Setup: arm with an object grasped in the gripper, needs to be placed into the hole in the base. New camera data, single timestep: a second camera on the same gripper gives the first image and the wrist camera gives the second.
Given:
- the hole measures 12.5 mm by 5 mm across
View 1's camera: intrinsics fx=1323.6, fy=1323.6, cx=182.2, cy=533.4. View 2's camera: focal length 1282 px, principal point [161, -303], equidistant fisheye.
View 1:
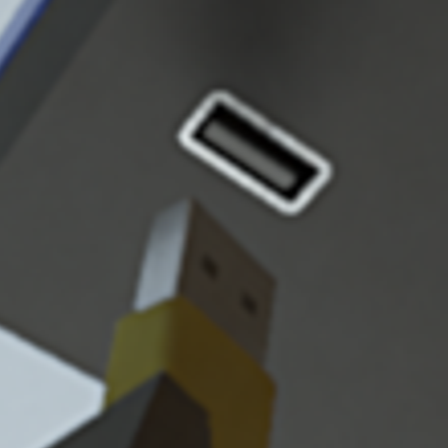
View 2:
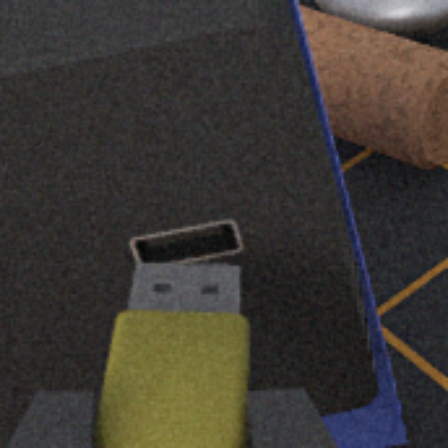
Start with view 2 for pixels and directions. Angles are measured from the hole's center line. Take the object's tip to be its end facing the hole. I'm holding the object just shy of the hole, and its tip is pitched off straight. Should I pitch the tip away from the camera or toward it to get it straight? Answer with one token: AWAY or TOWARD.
TOWARD
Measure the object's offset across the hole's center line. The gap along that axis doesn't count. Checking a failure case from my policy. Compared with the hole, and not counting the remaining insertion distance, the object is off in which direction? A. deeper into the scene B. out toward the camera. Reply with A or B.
B
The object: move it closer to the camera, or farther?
Farther
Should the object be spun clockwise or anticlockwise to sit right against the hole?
anticlockwise
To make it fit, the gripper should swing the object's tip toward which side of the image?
Left
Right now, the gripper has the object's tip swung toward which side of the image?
Right
